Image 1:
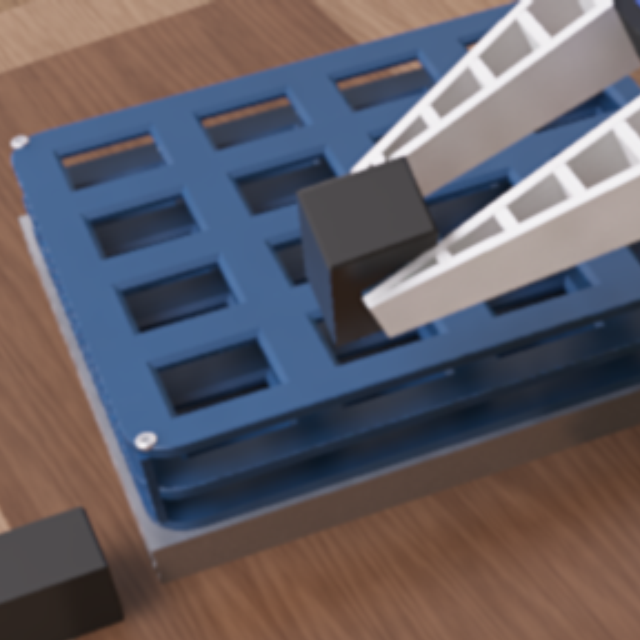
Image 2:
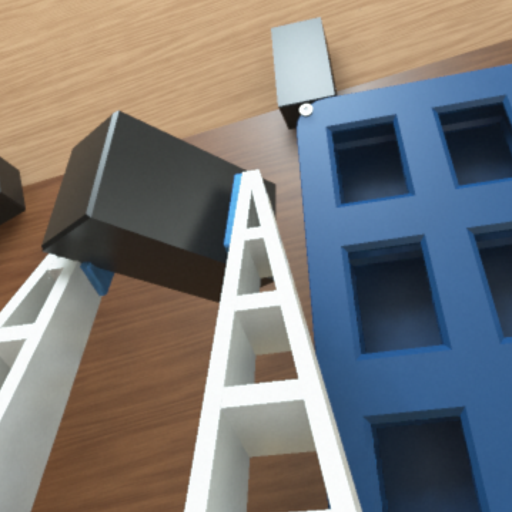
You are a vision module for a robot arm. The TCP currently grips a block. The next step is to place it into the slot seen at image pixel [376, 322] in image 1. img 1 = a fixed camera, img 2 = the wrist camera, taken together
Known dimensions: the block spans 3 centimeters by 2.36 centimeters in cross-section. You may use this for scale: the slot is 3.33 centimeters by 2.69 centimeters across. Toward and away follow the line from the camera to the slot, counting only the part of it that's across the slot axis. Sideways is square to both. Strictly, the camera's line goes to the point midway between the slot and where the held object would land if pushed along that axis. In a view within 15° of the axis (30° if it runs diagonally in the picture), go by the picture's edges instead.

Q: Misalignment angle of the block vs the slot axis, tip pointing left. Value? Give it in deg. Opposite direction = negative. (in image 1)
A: 3

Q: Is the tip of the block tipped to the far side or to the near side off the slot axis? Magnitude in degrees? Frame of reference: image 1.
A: far side, 33 deg

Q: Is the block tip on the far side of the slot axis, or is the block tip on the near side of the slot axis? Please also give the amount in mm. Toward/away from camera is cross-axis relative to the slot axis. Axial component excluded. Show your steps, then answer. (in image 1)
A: Image 1: tip at [370, 294], slot at [376, 322]
Image 2: tip at [252, 243], slot at [392, 293]
Let g be the gap along the axis, d the offset away from image 1's camera, and s the offset to the right in image 1
s ≈ -0.4 mm
In image 1 it looks 8.1 mm out along the axis: 0.8 g + 0.6 d = 8.1
In image 2 it looks -36.9 mm across the axis (right is positive): 0.94 d - 0.34 s = -36.9
Solving: g = 39.7 mm, d = -39.4 mm
Final answer: near side, 39.4 mm

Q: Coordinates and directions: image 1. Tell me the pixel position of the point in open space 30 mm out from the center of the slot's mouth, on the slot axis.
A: [362, 243]

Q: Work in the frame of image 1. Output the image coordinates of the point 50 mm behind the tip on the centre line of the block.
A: [367, 223]

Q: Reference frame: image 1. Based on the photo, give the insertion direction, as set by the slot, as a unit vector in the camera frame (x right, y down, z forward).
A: [0.07, 0.72, 0.69]

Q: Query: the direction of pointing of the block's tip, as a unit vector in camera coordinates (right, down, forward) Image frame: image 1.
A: [-0.07, 0.25, 0.97]

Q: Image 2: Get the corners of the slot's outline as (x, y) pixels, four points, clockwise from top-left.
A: [346, 250], [420, 240], [444, 343], [360, 353]

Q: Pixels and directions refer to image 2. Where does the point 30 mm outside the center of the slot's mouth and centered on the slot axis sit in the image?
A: [384, 267]

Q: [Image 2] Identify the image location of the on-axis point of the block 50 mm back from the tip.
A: [106, 187]

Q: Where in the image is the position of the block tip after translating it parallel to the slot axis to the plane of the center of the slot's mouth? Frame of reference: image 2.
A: [282, 279]

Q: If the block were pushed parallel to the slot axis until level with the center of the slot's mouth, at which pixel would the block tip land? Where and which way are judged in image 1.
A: [388, 400]
